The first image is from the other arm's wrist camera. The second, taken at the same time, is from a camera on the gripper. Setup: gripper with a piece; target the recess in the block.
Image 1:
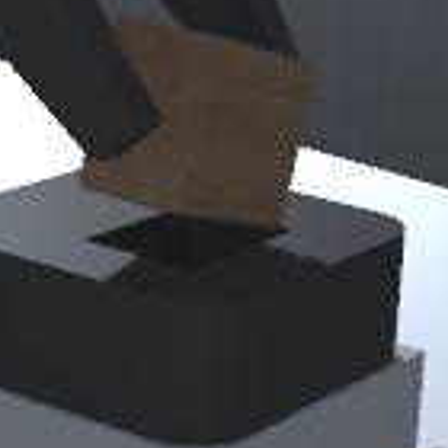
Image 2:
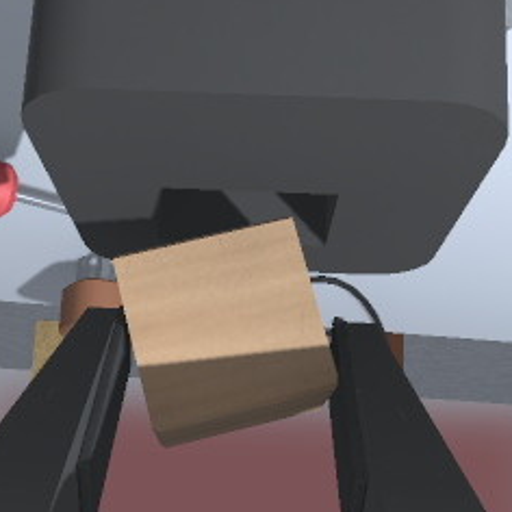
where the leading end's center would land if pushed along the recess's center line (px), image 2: (205, 222)
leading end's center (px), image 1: (180, 209)
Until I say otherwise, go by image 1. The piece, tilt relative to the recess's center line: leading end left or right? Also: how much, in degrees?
10° left
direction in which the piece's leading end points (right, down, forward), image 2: [-0.25, -0.95, 0.21]
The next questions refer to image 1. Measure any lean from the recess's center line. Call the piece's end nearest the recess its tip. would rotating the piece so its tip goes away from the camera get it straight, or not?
yes
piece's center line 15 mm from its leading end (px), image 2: (225, 343)
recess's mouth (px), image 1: (189, 234)
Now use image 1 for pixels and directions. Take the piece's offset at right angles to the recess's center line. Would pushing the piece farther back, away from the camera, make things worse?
No
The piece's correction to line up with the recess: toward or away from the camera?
Away
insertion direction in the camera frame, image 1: [-0.05, 0.94, 0.33]
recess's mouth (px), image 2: (241, 218)
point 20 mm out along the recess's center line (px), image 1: (195, 116)
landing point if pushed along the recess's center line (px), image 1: (178, 245)
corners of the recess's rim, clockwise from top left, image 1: (81, 239), (189, 203), (294, 230), (189, 269)
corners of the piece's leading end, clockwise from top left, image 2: (116, 255), (286, 216), (277, 258), (129, 293)
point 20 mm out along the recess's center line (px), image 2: (235, 338)
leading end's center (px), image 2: (203, 257)
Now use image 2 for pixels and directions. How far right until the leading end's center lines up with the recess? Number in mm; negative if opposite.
6
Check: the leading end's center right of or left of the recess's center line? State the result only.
left
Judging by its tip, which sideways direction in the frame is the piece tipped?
Left
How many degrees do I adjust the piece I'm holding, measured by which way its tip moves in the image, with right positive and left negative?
17°
